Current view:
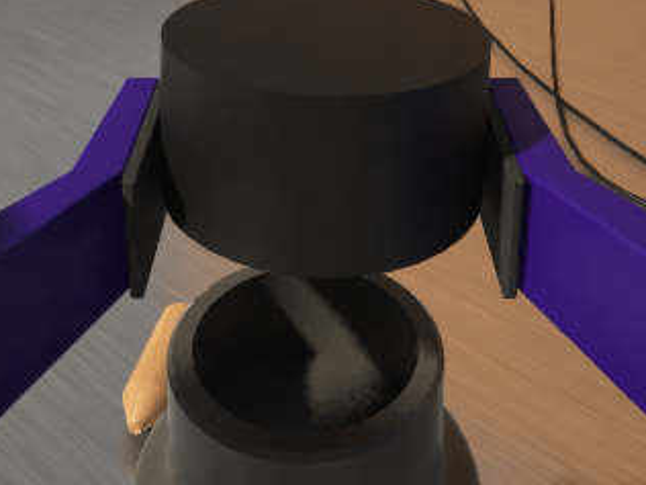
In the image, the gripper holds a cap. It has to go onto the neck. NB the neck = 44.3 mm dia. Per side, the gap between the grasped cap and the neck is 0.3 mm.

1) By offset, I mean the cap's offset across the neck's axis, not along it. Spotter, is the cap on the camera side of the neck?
Yes
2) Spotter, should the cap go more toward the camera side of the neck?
No
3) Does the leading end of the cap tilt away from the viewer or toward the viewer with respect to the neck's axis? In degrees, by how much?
1° toward
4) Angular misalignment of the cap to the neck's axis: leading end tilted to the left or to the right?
left
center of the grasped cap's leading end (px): [321, 178]
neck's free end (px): [305, 338]
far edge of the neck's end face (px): [306, 256]
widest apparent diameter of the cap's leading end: 321 px
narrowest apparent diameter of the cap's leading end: 169 px
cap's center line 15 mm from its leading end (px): [324, 85]
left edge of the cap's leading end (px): [163, 175]
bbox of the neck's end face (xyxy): [172, 256, 438, 452]
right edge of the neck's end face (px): [437, 338]
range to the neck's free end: 15.2 cm
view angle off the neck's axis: 51°
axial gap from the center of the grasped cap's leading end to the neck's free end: 29.1 mm
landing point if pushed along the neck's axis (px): [321, 348]
